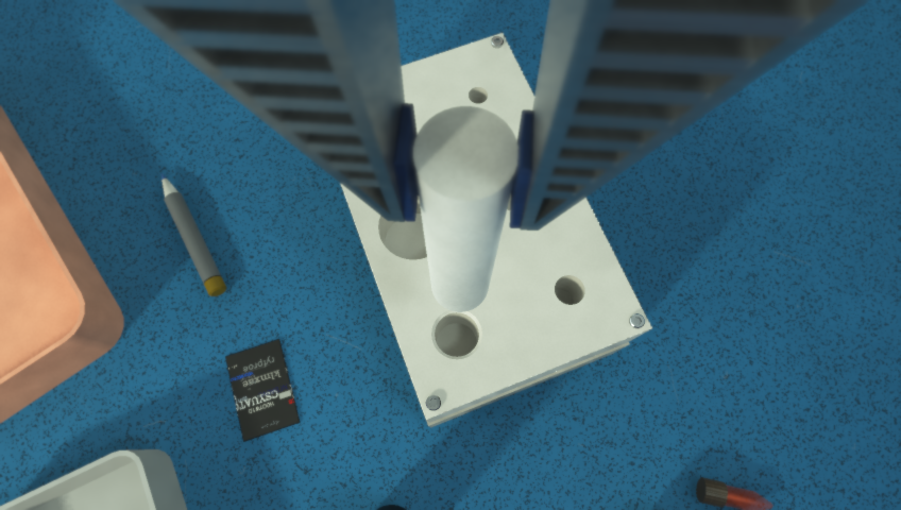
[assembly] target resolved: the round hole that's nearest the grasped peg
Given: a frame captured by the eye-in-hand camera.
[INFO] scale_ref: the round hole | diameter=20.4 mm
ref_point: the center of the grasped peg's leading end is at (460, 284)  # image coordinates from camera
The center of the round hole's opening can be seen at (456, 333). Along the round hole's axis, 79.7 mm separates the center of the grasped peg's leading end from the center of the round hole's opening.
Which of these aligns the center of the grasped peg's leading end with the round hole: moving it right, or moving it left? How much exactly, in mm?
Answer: 0 mm

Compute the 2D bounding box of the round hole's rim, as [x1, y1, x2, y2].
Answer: [434, 312, 479, 356]

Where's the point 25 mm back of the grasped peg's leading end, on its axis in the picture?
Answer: (461, 260)

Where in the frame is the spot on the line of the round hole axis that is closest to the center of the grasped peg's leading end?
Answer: (458, 289)

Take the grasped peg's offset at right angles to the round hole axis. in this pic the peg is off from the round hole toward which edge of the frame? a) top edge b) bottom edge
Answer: a

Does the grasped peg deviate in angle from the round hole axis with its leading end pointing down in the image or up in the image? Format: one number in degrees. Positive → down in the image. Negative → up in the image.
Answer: 0.0

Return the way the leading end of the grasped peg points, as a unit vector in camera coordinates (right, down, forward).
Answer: [0.00, 0.31, 0.95]

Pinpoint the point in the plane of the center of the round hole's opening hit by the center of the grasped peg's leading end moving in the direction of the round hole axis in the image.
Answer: (457, 329)

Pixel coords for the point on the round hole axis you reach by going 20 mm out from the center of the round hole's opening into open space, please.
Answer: (457, 325)
